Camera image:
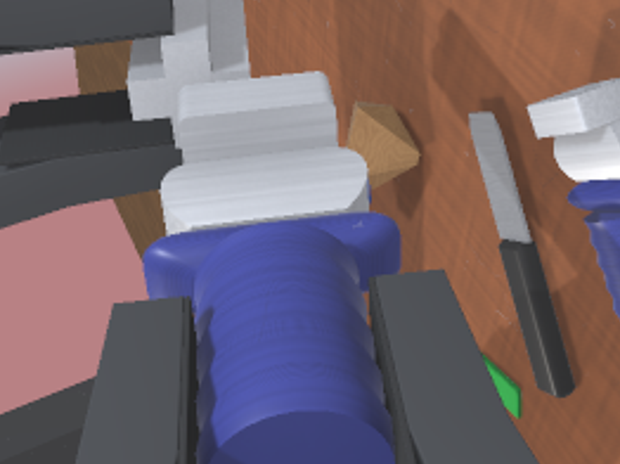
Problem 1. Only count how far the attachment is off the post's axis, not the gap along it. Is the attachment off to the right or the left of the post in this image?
The right

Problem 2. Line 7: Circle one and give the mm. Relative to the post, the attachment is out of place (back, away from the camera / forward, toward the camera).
Back, away from the camera, 9 mm
